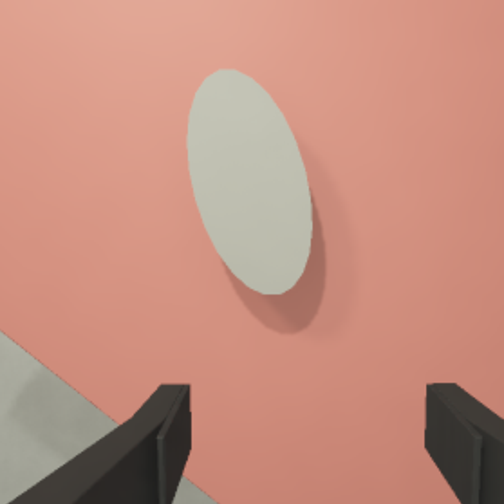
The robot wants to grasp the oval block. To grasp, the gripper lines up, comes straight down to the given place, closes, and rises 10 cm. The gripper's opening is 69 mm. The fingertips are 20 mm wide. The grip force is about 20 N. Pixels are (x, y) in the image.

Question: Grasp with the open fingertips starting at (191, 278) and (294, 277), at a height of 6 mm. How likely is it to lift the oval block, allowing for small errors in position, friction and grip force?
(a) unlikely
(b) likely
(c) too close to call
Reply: a
